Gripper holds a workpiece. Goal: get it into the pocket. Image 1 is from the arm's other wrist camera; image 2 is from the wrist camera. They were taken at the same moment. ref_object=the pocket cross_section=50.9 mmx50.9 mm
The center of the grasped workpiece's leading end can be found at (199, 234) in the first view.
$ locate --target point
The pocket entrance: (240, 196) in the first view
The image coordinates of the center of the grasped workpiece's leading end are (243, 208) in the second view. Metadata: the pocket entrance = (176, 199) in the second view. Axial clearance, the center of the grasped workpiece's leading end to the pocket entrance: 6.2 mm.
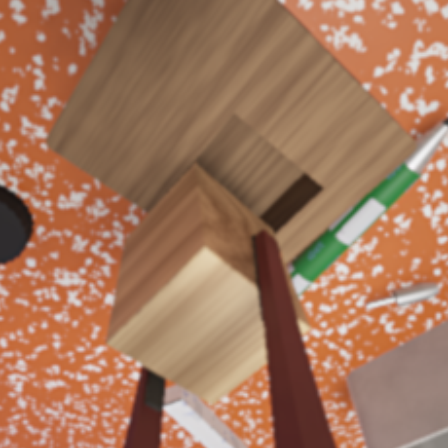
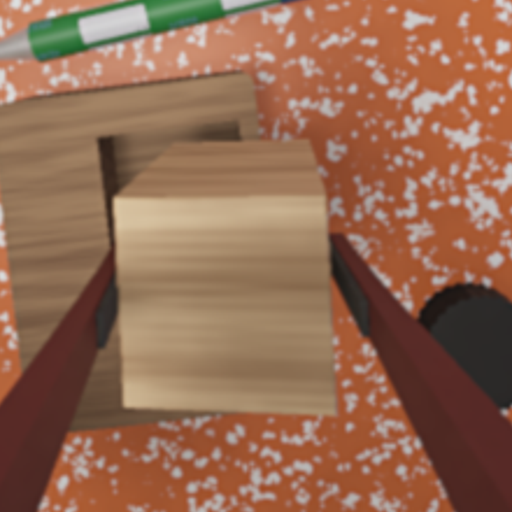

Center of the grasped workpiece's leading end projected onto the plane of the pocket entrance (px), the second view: (243, 203)
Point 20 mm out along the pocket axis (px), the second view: (171, 217)
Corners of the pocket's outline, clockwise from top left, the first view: (234, 112), (324, 188), (245, 262), (158, 203)
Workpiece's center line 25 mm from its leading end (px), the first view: (202, 264)

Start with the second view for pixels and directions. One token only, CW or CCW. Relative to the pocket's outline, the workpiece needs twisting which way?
CCW

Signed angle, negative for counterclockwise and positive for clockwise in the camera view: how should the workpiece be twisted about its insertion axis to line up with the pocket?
-4°
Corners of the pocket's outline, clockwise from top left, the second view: (96, 137), (238, 119), (256, 262), (114, 279)

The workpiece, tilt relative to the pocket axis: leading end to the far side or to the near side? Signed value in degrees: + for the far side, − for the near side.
-1
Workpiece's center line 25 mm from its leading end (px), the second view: (238, 234)
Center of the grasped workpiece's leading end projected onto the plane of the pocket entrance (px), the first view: (199, 226)
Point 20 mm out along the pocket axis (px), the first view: (242, 220)
